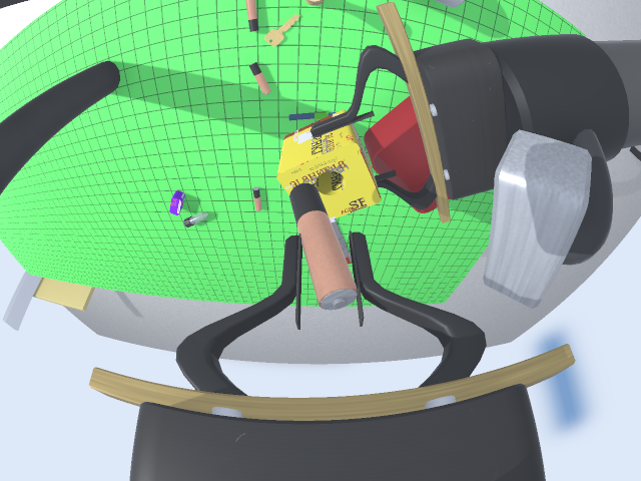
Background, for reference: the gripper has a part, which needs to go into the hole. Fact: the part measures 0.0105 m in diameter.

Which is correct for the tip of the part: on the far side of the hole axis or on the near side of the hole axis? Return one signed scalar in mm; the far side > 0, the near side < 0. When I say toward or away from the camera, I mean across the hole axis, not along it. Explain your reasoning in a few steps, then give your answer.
Tip at [303, 194], hole at [330, 183]
Gap along the axis ≈ 16.6 mm
Pushed straight in, it lands at [304, 169]
Its miss has a component of 15.4 px to the near side
Scale that way ≈ 1.95 px/mm
Offset = 15.4 / 1.95 = 7.9 mm
So: -7.9
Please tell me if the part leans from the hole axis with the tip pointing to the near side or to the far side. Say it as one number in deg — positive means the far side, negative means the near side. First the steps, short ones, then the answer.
If it were straight, the part would be seen about 39° from end-on
It's seen about 38° from end-on
Its rear end leans 39 - 38 = 1° to the near side, so its tip points to the far side
So: 1
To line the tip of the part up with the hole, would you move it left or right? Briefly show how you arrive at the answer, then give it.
Tip at [303, 194], hole at [330, 183]
Gap along the axis ≈ 16.6 mm
Pushed straight in, it lands at [304, 169]
Its miss has a component of 25.2 px left
Scale that way ≈ 2.41 px/mm
Offset = 25.2 / 2.41 = 10.5 mm
So: Right
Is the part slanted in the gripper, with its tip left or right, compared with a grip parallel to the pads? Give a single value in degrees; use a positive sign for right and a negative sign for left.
-13
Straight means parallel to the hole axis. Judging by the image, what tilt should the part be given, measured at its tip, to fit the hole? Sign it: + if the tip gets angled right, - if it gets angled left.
12°
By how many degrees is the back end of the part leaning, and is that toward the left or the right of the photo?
12°, toward the right.
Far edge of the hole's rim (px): [330, 195]
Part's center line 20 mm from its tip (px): [316, 233]
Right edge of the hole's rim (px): [345, 183]
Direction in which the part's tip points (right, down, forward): [-0.24, -0.71, 0.66]
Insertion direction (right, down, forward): [-0.03, -0.75, 0.66]
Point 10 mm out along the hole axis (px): [331, 198]
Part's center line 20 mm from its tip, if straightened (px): [302, 235]
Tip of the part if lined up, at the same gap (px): [332, 209]
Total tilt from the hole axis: 12°
